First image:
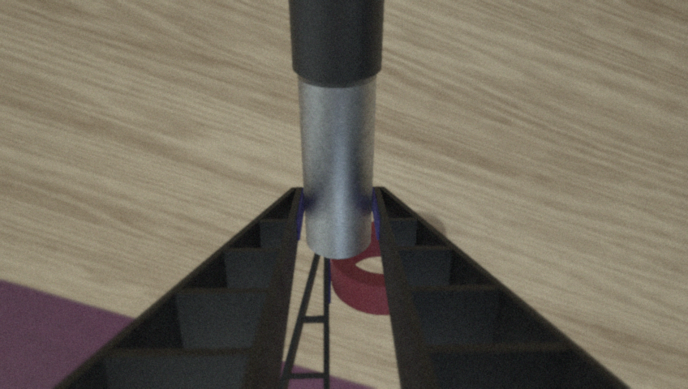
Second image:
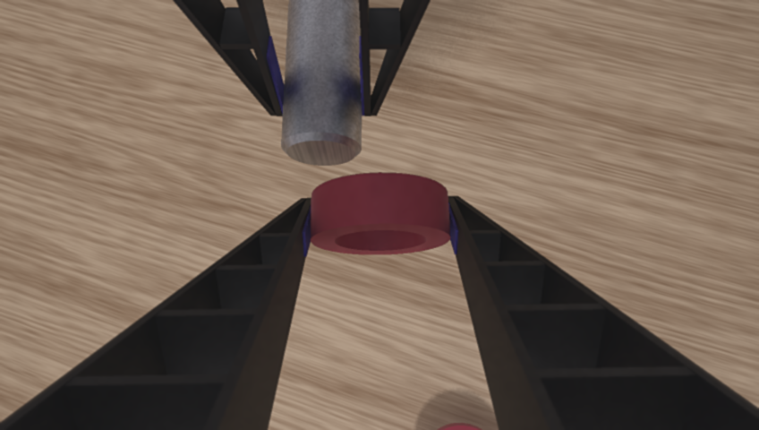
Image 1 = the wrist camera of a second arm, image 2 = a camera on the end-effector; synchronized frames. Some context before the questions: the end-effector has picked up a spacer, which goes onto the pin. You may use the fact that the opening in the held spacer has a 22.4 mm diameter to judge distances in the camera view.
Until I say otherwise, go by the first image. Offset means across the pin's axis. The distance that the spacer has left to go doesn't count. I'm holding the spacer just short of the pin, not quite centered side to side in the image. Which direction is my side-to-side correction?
Leftward.
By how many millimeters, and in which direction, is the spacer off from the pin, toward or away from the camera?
7.0 mm away from the camera
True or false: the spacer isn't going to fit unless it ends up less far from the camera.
True
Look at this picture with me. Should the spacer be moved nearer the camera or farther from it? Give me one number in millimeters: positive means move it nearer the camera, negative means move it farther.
+7.0 mm
